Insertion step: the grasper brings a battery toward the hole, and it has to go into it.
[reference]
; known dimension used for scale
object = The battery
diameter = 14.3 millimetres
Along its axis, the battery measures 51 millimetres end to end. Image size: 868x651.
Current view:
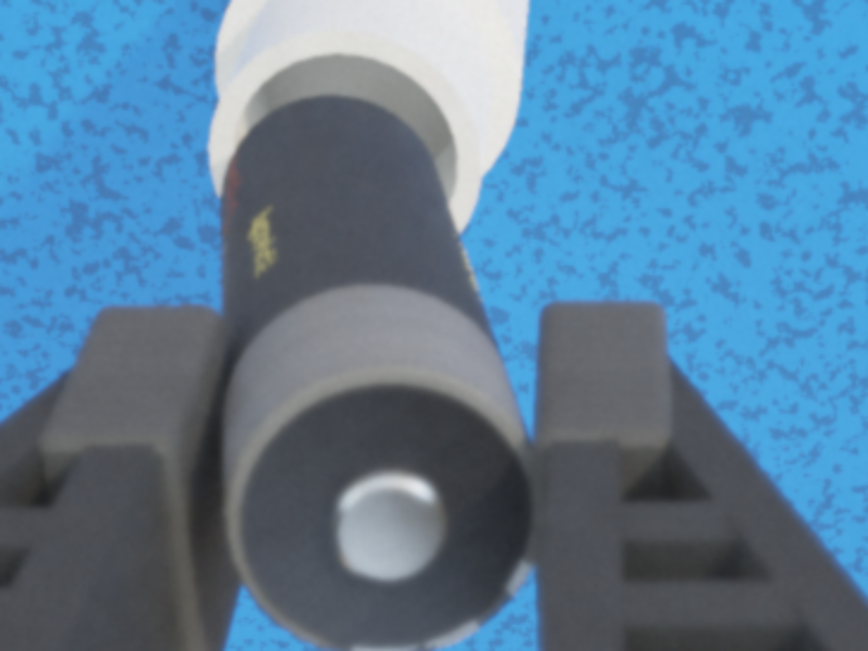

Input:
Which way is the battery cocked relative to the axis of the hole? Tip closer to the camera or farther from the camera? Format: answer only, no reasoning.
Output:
Farther
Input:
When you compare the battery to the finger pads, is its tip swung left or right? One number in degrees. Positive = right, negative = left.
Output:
-9
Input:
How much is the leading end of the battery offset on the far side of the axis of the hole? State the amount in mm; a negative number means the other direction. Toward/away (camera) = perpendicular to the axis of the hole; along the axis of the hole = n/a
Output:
1.1
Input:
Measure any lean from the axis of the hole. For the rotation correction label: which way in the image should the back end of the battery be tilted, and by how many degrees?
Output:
Left, 7°
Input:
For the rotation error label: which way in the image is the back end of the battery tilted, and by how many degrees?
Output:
Right, 7°
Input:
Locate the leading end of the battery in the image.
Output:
[332, 202]
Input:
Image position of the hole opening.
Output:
[345, 161]
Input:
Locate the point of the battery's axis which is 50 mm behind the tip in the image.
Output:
[388, 520]
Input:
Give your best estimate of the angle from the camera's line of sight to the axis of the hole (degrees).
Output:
23°
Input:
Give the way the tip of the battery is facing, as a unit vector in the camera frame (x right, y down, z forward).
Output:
[-0.16, -0.40, 0.90]
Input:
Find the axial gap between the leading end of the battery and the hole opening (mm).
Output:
4.6 mm
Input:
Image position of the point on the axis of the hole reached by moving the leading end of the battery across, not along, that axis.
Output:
[338, 188]
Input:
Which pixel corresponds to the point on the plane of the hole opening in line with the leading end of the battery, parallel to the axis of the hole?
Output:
[339, 175]
